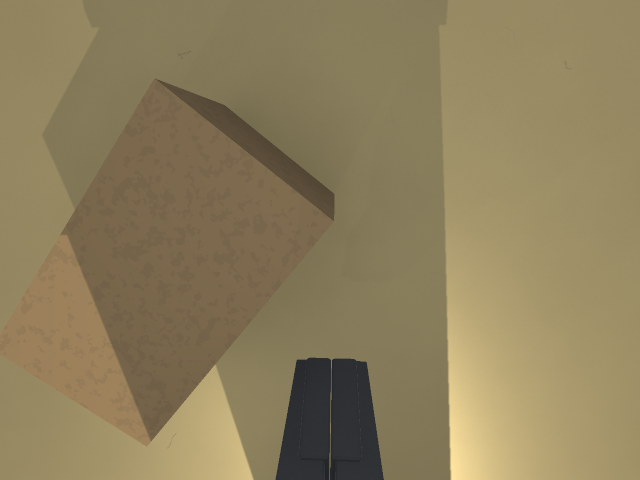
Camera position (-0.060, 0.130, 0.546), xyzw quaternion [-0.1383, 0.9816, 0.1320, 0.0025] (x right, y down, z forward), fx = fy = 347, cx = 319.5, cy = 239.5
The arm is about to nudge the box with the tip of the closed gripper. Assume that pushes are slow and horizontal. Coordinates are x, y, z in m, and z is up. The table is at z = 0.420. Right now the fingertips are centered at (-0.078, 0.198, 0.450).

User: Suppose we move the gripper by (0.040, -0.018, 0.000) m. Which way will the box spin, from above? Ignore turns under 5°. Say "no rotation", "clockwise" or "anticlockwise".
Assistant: no rotation

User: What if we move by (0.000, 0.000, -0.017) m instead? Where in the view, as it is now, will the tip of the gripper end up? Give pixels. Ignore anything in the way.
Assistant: (331, 343)

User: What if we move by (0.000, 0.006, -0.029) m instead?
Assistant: (327, 341)

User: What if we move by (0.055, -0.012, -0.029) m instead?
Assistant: (205, 264)

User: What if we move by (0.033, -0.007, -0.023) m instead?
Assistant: (252, 296)
